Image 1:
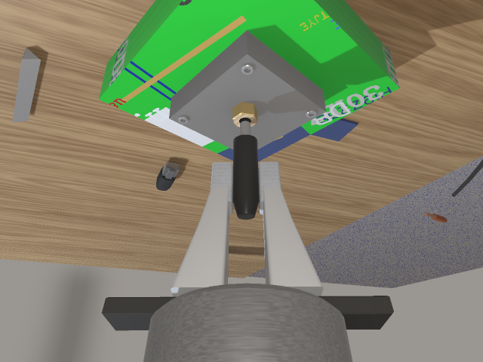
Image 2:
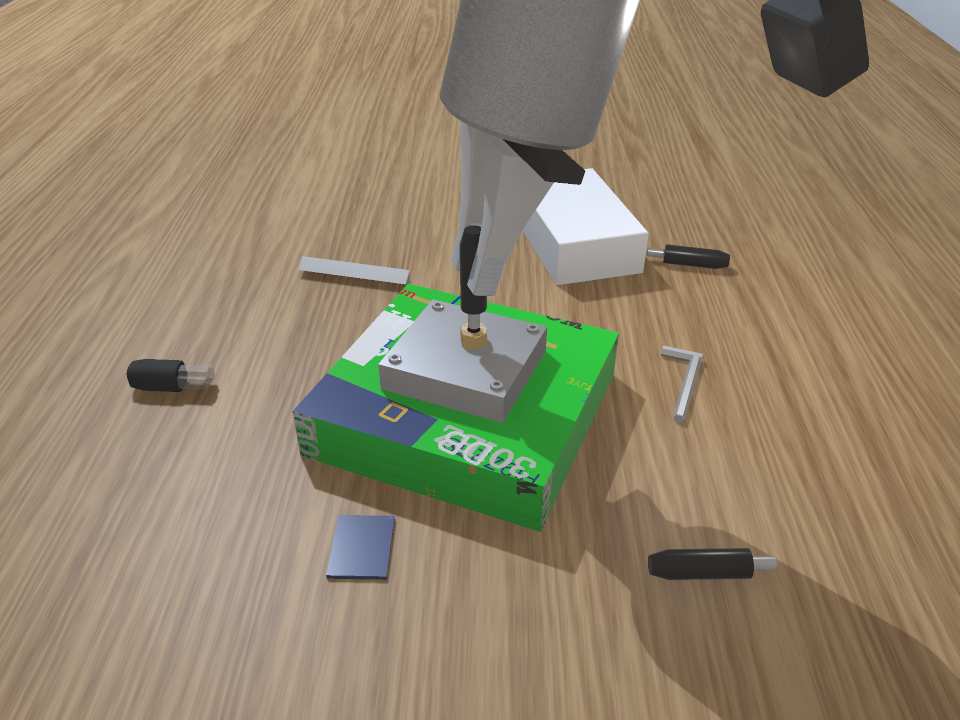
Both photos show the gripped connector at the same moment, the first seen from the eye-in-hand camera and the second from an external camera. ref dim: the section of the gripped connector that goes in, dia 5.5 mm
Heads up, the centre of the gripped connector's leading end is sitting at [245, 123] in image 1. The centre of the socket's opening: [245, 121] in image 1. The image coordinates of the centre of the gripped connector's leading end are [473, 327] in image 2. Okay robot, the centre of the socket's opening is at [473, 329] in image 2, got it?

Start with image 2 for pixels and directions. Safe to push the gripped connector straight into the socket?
Yes. It's lined up and straight, so push it straight in.
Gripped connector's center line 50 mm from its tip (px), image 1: [246, 215]
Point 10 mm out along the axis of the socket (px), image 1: [245, 137]
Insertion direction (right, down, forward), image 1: [0.00, -0.89, 0.45]
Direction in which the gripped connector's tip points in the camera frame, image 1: [0.00, -0.89, 0.45]
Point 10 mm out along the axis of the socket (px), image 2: [473, 311]
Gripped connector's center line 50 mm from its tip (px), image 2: [473, 230]
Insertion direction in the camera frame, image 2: [0.00, 0.79, 0.61]
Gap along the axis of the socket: 1.2 mm
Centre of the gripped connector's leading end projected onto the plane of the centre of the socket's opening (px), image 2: [473, 329]
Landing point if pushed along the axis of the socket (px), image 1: [245, 121]
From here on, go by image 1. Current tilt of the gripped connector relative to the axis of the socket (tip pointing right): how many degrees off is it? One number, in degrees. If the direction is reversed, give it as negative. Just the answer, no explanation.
0
